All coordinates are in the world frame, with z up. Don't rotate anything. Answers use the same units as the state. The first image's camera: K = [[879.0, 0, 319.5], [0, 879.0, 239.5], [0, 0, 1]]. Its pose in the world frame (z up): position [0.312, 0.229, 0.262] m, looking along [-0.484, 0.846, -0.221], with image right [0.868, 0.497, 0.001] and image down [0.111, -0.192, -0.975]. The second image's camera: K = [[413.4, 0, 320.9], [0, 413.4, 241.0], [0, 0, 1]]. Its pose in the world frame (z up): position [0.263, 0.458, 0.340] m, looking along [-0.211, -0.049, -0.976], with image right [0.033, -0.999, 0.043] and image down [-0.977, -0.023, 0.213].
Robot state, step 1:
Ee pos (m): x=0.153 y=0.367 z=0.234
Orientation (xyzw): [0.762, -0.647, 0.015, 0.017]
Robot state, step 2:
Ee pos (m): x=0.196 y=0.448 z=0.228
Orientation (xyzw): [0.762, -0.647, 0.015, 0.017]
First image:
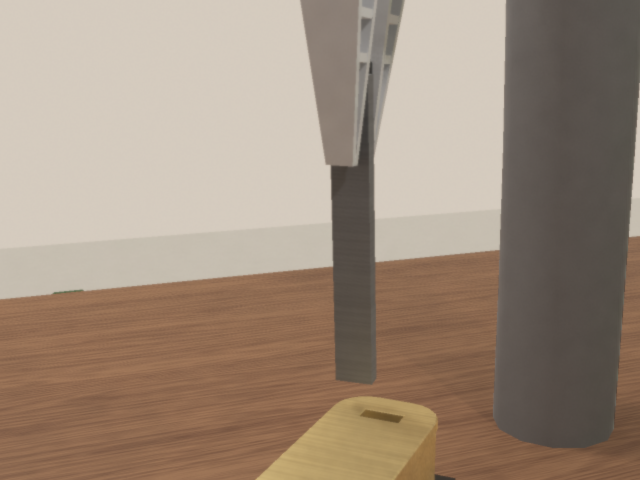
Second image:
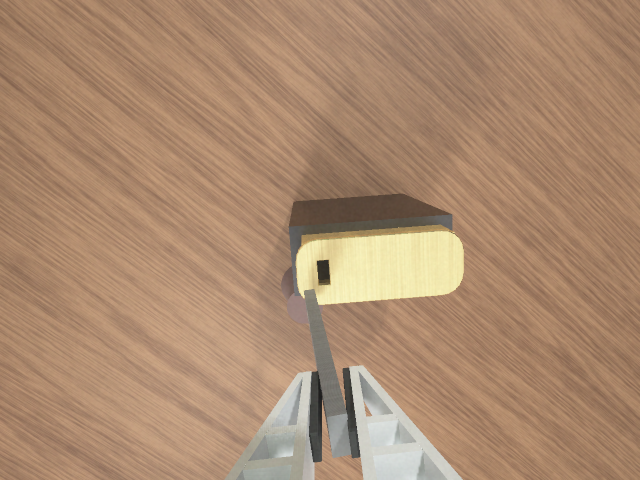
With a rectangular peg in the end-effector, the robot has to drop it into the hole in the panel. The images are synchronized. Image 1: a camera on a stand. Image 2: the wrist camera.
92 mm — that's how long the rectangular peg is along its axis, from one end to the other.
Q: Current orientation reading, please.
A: [0.762, -0.647, 0.015, 0.017]
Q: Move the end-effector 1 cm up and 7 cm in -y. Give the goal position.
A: x=0.196 y=0.378 z=0.238
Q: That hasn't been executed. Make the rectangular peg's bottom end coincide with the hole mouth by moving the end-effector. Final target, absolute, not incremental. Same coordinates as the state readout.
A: x=0.208 y=0.442 z=0.221
